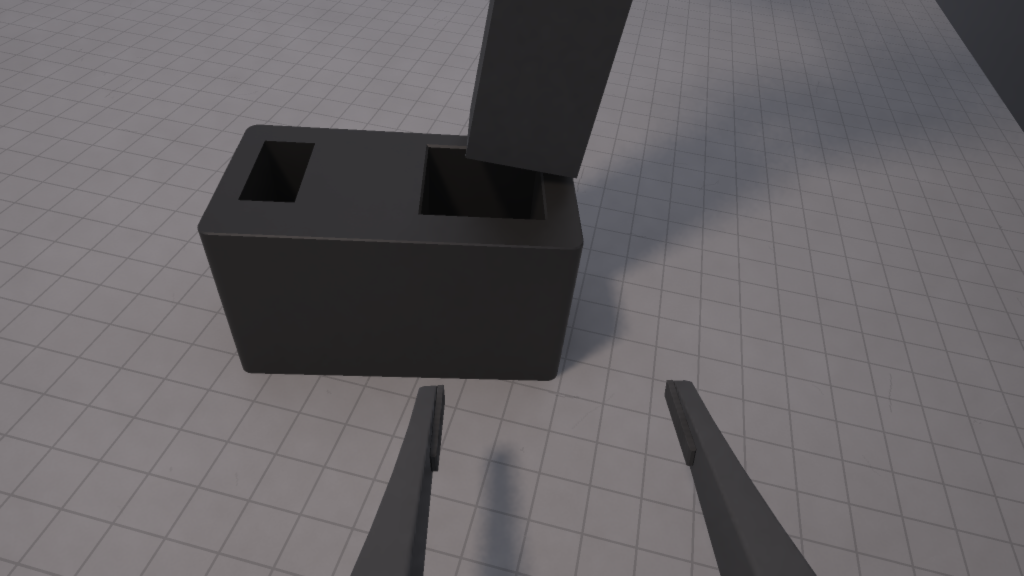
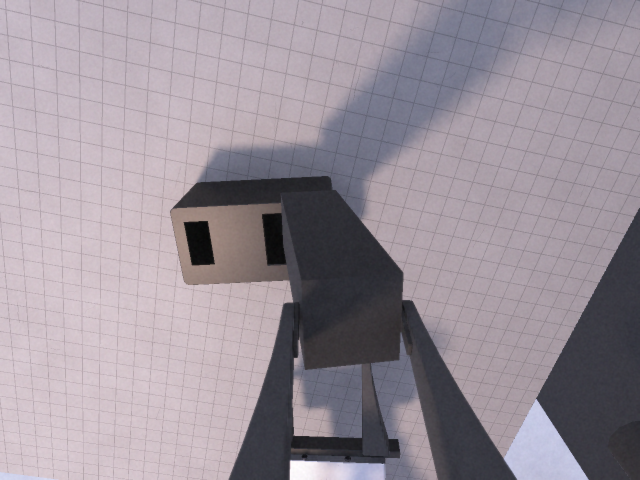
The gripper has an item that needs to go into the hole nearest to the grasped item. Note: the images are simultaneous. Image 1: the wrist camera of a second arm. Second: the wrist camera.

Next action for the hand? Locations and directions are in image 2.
Swing the item's rear end 7° left and 5° farther from the camera, pivoting on its tip. Shift the item 9.5 mm left and 17.6 mm farther from the camera. Then guide it straight in.
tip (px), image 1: (520, 141)
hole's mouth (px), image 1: (483, 179)
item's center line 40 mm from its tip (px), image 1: (550, 17)
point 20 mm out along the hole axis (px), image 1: (487, 122)
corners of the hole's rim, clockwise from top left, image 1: (428, 145), (538, 151), (545, 218), (420, 213)
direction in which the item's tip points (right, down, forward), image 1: [-0.21, 0.75, 0.62]
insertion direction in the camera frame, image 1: [-0.08, 0.72, 0.69]
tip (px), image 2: (309, 218)
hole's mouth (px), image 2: (292, 239)
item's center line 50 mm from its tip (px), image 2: (320, 243)
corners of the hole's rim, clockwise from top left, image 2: (262, 214), (318, 212), (321, 262), (268, 264)
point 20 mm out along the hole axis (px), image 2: (291, 251)
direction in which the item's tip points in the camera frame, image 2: [-0.14, -0.32, 0.94]
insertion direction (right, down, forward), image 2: [-0.01, -0.40, 0.92]
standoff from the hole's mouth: 4.6 mm
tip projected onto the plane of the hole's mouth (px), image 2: (309, 215)
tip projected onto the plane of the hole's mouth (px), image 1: (519, 153)
